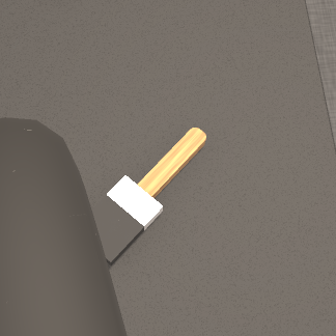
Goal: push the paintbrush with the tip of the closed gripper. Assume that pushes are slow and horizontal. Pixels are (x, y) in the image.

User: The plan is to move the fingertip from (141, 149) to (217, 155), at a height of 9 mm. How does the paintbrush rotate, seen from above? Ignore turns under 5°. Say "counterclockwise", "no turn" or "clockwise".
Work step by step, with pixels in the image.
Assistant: In the image, it goes mostly right.
The center of mass is at (138, 198).
The push's line passes above the center of mass.
Pushing right, above the center of mass, turns it clockwise.
Answer: clockwise
